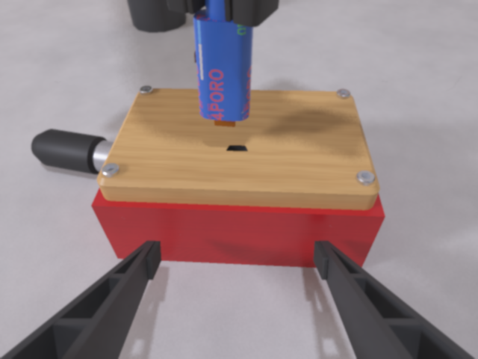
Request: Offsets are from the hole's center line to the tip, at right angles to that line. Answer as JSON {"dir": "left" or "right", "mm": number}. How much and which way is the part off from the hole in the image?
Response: {"dir": "left", "mm": 4.2}
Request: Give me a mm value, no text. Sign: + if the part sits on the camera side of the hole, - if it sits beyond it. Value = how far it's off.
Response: -2.5
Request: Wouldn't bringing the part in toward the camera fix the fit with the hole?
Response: Yes
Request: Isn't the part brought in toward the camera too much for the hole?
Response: No
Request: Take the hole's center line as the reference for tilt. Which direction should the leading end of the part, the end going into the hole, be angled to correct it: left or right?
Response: right
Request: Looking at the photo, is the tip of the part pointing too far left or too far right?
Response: It's pointing too far left.
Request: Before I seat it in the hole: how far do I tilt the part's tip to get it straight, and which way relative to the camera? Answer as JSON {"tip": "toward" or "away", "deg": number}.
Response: {"tip": "away", "deg": 3}
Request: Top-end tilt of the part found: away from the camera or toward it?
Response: The top end is tilted 3° away from the camera.
